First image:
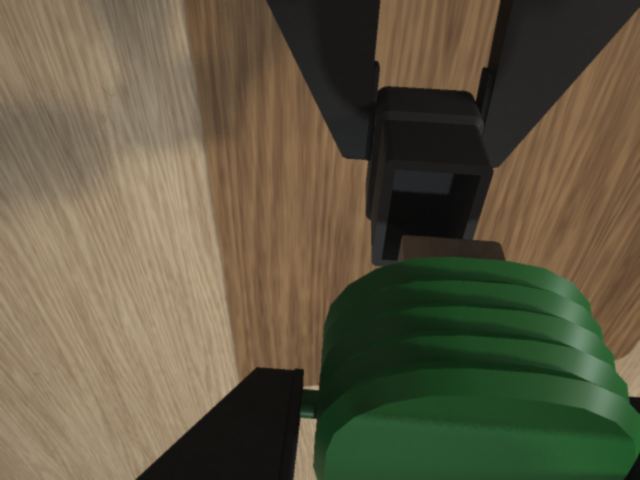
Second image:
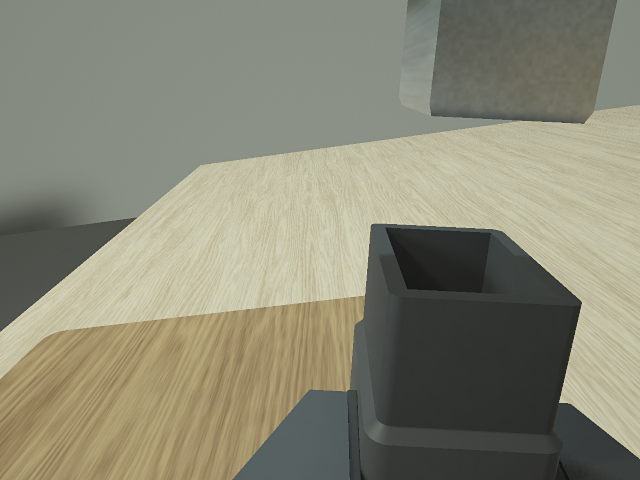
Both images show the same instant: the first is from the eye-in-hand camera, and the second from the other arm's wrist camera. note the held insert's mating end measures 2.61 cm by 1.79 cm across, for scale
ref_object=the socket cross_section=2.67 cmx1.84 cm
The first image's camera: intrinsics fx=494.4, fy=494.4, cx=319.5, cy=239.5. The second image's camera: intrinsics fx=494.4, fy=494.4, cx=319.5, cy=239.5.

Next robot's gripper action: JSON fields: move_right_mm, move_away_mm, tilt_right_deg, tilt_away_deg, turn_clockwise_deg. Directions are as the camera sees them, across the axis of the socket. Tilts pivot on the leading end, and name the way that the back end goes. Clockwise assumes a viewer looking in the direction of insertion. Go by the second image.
{"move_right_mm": 0.0, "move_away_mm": -0.1, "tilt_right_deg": 0, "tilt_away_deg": 0, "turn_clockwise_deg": 0}

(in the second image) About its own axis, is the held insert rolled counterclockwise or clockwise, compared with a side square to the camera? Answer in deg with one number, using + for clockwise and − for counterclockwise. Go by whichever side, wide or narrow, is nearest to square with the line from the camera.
-16
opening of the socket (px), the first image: (427, 220)
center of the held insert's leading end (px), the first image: (436, 284)
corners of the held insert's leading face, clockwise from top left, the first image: (403, 234), (495, 241), (465, 327), (387, 321)
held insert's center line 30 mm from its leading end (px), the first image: (457, 423)
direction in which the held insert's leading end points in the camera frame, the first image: [0.07, -0.65, 0.76]
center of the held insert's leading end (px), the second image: (476, 112)
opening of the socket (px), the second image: (456, 256)
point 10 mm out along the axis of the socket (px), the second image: (465, 189)
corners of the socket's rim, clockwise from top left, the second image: (384, 227), (491, 232), (558, 296), (407, 289)
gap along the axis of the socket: 2.06 cm
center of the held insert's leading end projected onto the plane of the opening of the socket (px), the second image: (456, 255)
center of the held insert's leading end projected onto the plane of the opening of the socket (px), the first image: (427, 221)
